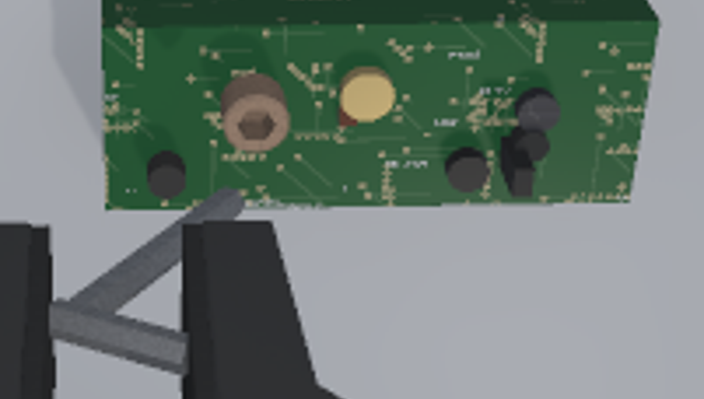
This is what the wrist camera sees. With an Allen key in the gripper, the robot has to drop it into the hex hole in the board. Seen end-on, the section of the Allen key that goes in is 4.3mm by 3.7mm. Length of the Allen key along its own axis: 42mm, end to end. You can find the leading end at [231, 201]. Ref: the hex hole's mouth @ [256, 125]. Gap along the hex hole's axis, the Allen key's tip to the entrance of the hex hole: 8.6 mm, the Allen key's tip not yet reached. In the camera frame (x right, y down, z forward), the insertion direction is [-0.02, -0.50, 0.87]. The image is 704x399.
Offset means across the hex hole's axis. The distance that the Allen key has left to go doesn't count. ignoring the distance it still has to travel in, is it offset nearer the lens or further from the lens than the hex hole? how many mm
further from the lens, 5.4 mm

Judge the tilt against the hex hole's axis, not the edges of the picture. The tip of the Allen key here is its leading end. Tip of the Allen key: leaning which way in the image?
Right

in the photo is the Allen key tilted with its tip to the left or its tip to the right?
right

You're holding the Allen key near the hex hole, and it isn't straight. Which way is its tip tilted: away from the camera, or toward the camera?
away

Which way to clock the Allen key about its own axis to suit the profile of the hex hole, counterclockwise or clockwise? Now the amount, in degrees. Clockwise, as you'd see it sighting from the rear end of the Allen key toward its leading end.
Can't tell exactly from this view: probably between 20.0 deg clockwise and 9.0 deg counterclockwise. A closer look or another angle would help.
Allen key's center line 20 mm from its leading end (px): [158, 256]
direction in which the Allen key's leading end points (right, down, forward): [0.47, -0.28, 0.84]
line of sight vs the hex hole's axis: 30.5 deg
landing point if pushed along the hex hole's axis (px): [226, 165]
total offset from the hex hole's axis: 7.0 mm
